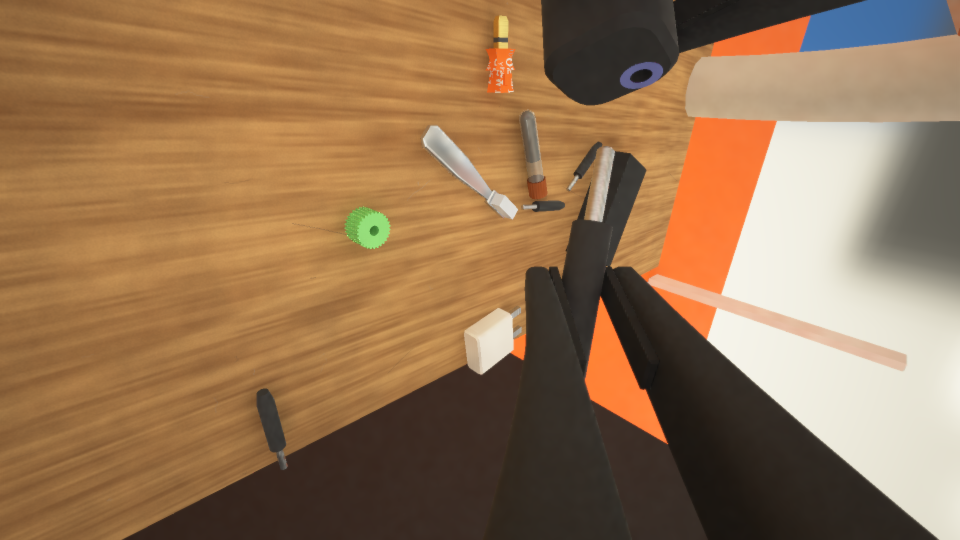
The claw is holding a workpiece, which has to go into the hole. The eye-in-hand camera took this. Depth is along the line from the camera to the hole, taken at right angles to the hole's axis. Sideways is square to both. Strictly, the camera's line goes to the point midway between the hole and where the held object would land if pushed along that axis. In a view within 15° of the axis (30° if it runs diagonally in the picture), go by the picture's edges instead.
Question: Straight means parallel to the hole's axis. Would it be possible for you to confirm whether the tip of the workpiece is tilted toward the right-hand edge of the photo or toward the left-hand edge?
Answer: It is tilted toward the right-hand edge.
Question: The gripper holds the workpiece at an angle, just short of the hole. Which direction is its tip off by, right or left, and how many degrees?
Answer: Right, 14 degrees
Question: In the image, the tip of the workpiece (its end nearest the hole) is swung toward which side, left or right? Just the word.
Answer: right
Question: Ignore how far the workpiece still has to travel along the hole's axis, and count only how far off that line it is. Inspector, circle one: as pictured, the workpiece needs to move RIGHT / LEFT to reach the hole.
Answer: Right
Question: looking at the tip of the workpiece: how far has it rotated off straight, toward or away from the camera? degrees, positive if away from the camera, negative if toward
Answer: -2°
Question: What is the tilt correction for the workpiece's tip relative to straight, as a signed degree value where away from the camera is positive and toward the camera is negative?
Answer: +2°
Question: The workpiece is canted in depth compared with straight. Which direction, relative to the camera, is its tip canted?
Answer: Toward the camera
